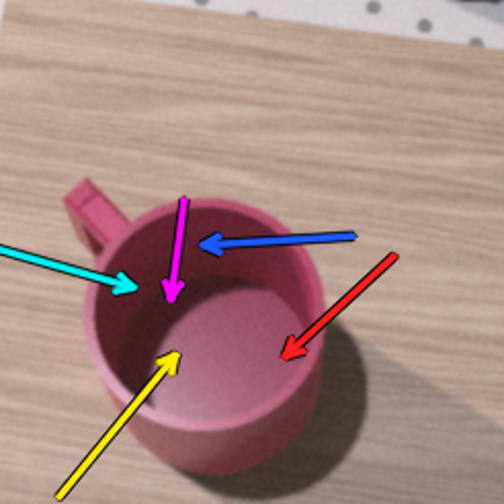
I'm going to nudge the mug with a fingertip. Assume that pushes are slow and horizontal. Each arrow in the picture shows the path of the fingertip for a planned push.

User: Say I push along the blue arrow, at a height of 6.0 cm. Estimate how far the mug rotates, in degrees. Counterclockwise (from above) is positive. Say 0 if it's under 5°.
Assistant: 23
